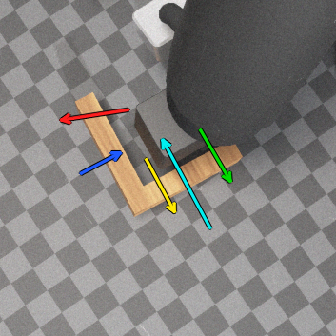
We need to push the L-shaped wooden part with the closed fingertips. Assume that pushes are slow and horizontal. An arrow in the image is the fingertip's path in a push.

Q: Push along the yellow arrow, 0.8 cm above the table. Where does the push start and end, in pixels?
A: From [146, 159] to [174, 211]

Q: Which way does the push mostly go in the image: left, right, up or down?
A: down

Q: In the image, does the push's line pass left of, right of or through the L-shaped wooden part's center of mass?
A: Through it

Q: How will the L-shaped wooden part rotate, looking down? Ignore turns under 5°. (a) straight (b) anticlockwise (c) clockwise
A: a
